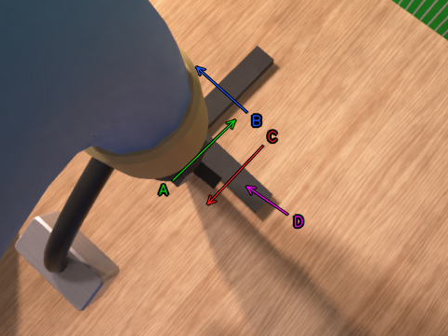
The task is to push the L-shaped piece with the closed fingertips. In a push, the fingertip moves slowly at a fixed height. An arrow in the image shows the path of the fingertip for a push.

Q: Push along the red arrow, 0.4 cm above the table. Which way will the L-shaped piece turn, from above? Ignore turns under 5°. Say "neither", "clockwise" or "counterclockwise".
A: clockwise
